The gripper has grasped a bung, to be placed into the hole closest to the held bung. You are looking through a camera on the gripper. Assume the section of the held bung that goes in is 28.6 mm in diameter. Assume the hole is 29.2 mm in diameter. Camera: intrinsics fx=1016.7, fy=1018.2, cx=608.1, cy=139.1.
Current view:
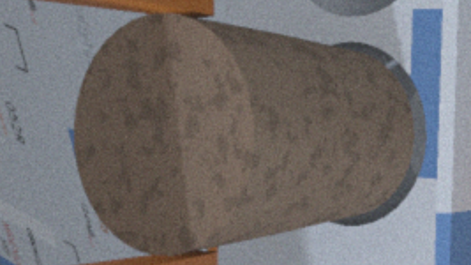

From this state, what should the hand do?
It's lined up and straight, so push it straight in.
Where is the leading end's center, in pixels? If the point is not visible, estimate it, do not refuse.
(344, 133)
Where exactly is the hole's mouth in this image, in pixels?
(348, 134)
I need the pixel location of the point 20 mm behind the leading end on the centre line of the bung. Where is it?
(253, 133)
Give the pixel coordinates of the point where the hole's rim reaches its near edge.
(426, 133)
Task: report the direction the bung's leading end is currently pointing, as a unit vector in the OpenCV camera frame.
[0.40, -0.01, 0.92]
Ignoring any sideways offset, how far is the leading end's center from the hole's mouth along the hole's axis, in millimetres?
0.7 mm
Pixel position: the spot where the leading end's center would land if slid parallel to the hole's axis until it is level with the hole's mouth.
(347, 133)
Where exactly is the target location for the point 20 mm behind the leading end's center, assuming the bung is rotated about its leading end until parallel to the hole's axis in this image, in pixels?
(253, 134)
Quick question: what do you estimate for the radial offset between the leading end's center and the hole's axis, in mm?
0.3 mm
